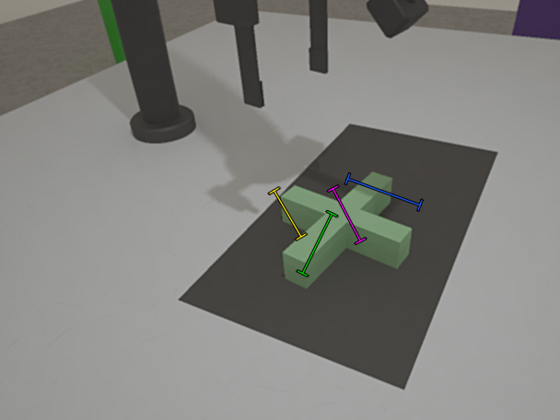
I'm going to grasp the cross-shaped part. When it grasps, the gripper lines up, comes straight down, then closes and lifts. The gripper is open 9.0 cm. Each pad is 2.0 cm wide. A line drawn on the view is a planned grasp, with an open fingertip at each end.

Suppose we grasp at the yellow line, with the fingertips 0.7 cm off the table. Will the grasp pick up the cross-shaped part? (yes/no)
no
